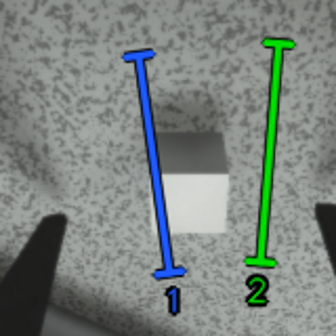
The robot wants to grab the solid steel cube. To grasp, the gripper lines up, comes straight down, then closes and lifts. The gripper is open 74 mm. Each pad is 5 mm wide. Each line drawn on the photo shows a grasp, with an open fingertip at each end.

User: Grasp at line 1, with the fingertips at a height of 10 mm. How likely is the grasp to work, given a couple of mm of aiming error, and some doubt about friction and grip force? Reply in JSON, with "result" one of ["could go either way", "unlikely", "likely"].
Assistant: {"result": "likely"}
